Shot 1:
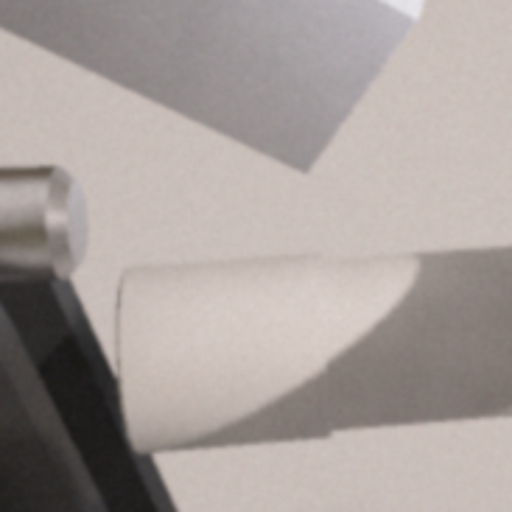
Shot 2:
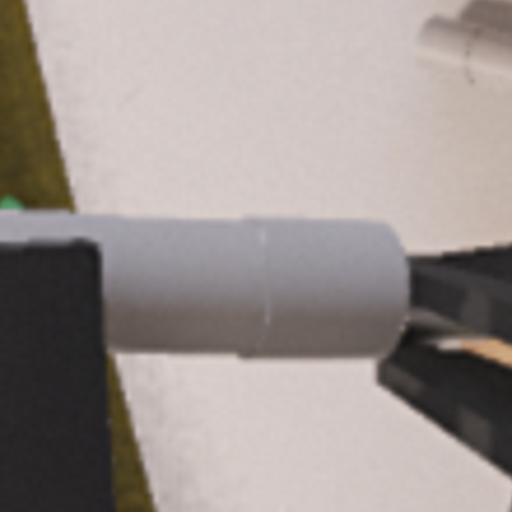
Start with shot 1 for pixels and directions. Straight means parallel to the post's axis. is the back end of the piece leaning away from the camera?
yes
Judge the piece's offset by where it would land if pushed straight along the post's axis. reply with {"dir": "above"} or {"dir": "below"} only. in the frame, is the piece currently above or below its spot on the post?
{"dir": "below"}
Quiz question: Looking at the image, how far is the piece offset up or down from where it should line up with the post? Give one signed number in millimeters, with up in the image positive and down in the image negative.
-11 mm
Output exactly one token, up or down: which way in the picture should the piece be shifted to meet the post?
up
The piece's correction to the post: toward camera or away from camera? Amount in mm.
Toward camera, 15 mm.
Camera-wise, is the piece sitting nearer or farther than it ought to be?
farther
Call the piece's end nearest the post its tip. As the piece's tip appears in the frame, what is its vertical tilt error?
Tip tilted down
